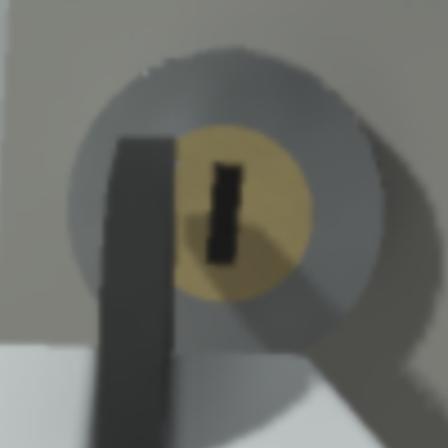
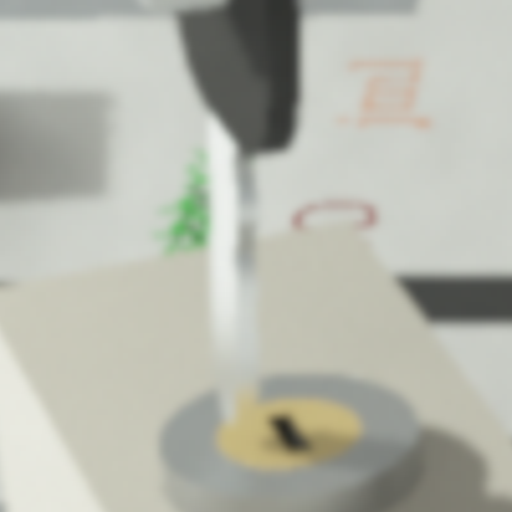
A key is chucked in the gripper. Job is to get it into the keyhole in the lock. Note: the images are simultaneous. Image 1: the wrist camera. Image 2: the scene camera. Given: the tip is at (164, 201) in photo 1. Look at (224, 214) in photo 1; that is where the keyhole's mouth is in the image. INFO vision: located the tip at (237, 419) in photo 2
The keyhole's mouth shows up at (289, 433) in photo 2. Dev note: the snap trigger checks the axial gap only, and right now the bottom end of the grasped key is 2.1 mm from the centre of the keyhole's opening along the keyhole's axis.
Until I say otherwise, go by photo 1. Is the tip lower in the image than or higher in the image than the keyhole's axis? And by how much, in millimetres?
1.3 mm higher
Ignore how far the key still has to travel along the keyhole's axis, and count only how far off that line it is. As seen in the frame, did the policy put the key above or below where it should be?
Above
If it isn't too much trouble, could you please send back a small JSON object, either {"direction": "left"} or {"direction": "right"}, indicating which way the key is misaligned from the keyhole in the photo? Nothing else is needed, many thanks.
{"direction": "left"}
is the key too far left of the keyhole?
yes
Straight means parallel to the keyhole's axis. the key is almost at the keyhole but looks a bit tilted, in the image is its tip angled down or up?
its tip is angled up.
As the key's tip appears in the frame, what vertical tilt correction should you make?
Tip tilted down
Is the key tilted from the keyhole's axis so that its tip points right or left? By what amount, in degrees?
3.9° left
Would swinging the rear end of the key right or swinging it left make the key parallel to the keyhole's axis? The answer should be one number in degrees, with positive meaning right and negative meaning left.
-3.9
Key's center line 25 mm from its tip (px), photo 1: (153, 292)
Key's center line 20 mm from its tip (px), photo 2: (236, 237)
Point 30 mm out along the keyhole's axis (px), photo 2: (256, 150)
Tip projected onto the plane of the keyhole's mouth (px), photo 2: (240, 439)
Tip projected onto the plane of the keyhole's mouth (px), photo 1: (167, 197)
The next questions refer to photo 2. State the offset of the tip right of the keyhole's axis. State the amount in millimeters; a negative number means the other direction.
-4.6
